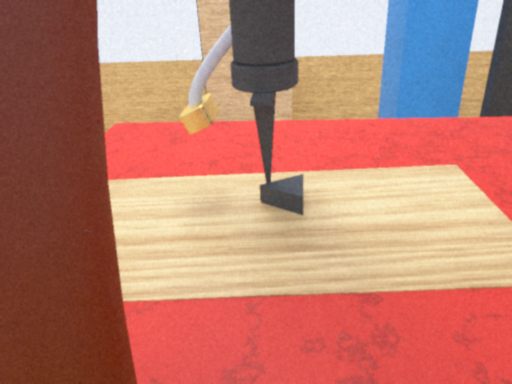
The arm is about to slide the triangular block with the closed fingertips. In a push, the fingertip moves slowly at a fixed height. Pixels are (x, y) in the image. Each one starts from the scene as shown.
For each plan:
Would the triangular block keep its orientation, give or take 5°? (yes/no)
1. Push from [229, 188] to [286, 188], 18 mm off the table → yes
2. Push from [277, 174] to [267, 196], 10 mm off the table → no
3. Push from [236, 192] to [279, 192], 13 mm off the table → yes
